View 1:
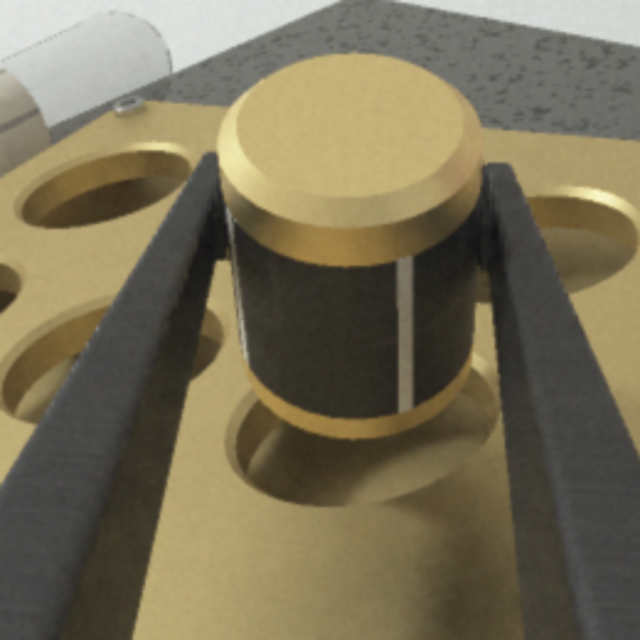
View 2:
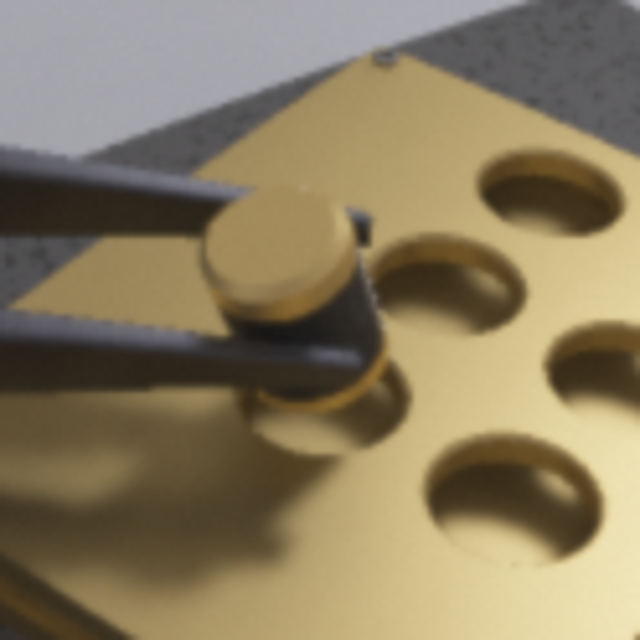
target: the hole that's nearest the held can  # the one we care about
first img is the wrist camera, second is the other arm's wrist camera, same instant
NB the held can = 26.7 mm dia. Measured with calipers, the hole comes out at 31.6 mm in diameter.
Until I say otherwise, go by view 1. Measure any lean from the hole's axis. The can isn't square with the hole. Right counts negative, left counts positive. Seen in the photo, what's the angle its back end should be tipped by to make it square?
7°

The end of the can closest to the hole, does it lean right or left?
It leans left.

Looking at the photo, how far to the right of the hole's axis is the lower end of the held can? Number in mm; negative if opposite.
1.0

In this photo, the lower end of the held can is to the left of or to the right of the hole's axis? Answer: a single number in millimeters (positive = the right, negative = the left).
1.0

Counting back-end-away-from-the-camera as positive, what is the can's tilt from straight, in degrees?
-18 degrees

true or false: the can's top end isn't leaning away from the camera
true

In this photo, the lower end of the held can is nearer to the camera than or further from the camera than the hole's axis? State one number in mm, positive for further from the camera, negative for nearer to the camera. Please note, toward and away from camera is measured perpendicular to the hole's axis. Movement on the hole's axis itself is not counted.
-1.1
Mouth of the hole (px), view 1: [361, 412]
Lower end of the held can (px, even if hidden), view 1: [357, 356]
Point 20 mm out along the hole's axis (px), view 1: [328, 268]
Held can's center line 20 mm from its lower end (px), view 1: [353, 232]
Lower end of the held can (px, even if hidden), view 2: [320, 362]
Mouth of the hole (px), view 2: [323, 391]
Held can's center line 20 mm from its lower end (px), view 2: [293, 292]
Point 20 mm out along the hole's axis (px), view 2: [329, 311]
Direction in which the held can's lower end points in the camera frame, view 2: [0.30, 0.45, 0.84]
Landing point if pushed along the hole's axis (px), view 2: [317, 395]
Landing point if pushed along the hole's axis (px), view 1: [371, 416]

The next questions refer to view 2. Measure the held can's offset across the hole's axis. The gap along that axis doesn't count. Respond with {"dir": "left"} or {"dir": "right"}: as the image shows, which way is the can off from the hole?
{"dir": "left"}

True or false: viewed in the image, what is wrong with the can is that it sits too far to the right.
False

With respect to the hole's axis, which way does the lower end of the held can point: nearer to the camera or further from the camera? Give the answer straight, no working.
Further

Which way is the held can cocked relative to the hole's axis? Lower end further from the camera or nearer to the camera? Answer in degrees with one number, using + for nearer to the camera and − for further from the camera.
-10
